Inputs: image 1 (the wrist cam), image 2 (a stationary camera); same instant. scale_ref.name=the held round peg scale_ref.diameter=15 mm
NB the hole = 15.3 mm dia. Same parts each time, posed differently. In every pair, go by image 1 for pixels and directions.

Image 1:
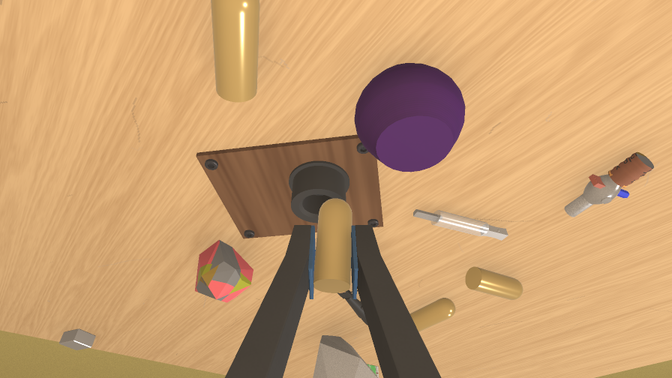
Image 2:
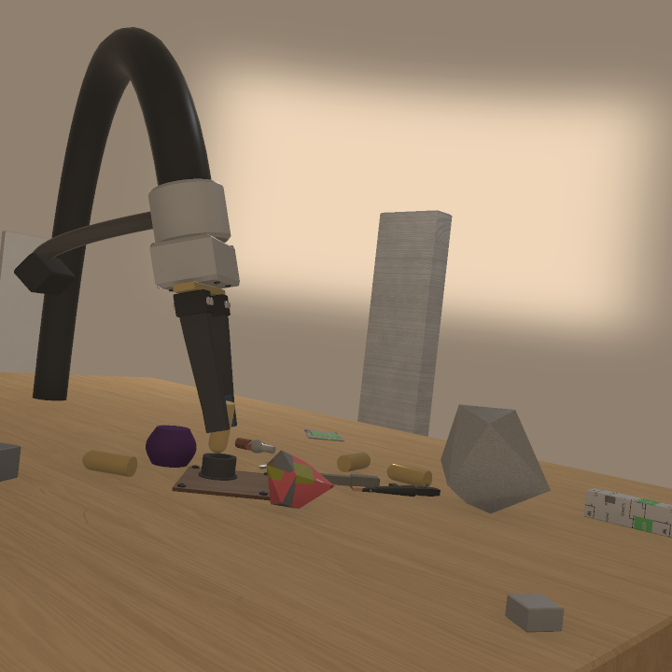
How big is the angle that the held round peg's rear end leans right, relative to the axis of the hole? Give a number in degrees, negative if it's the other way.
-3

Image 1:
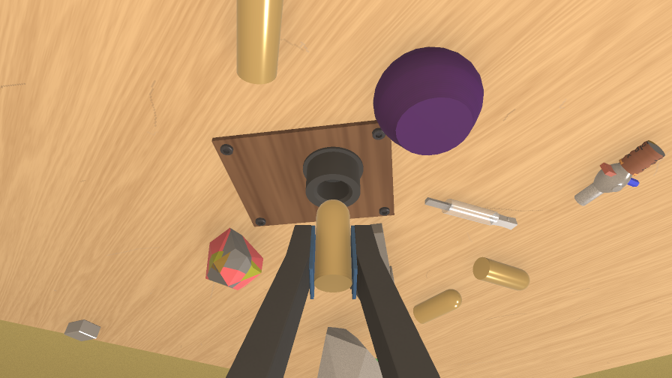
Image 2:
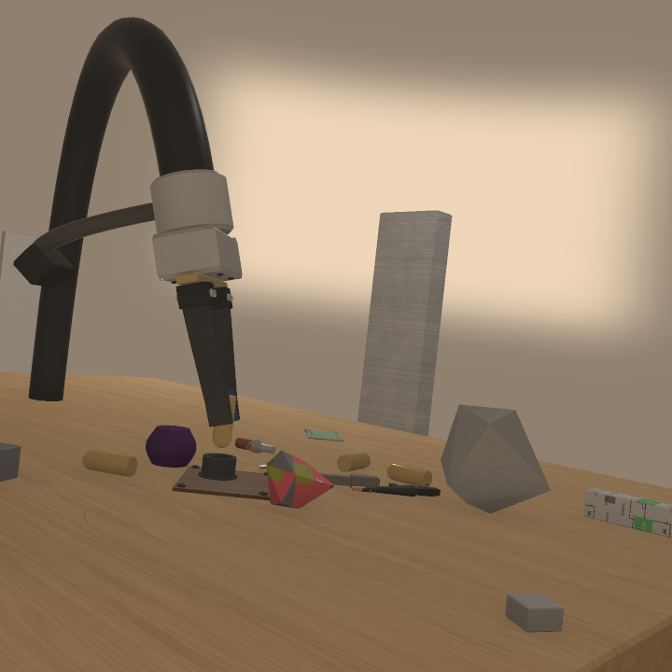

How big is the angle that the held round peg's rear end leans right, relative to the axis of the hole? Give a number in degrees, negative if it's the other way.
0

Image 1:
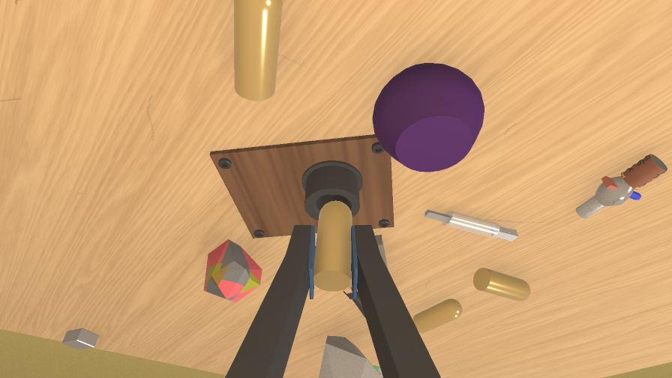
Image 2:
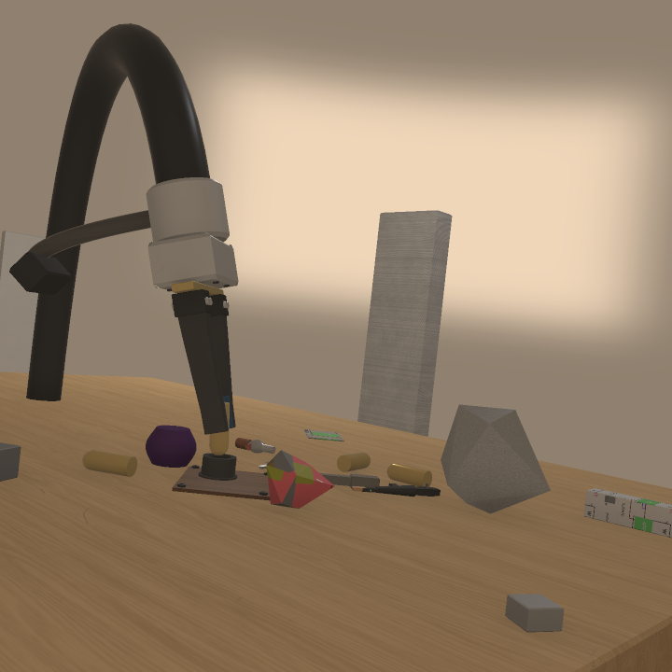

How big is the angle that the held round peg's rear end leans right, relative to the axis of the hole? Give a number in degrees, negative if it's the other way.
-3
